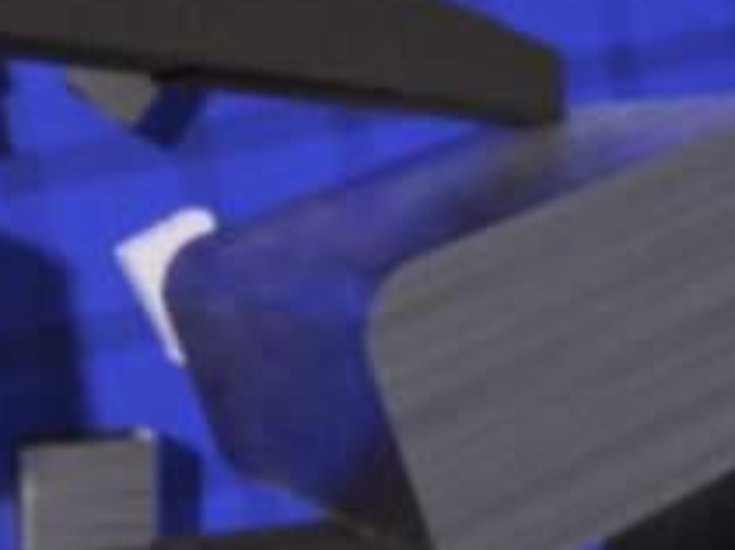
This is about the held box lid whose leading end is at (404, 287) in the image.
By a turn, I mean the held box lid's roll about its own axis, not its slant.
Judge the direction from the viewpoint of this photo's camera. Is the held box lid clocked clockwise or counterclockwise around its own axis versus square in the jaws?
Counterclockwise
